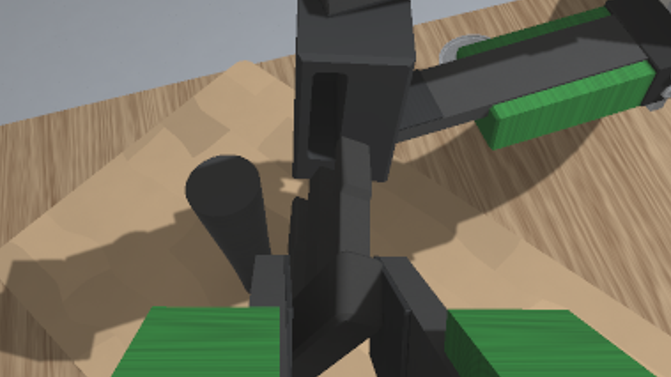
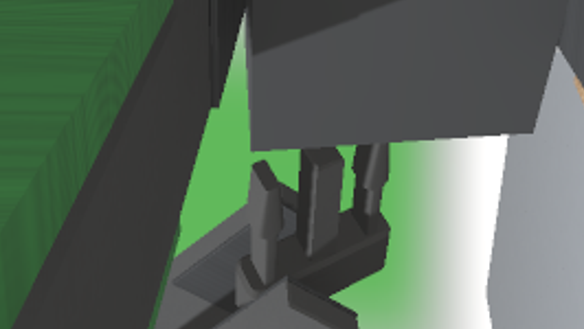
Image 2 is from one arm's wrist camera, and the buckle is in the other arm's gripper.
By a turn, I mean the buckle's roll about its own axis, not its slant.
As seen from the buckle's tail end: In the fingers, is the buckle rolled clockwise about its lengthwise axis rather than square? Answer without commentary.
Yes
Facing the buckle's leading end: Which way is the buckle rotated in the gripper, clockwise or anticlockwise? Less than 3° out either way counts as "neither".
Anticlockwise
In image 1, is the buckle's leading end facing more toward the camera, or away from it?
Away
